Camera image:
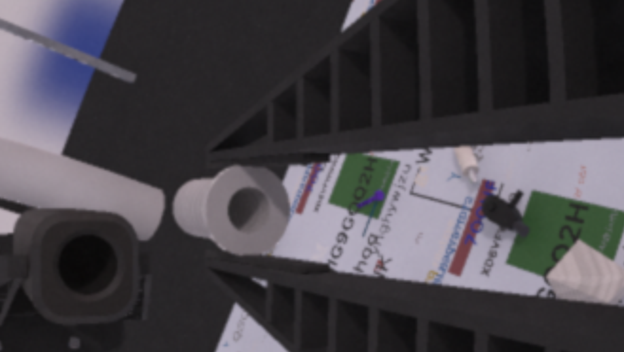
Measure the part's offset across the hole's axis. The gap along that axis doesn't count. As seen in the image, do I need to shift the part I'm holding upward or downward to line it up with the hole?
downward
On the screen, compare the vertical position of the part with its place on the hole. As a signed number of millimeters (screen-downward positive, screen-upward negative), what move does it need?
+18.4 mm
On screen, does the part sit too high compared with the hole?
Yes
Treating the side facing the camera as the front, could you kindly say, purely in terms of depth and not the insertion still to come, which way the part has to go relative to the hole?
Toward the front
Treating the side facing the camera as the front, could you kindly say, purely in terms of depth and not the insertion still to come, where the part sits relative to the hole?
Behind it
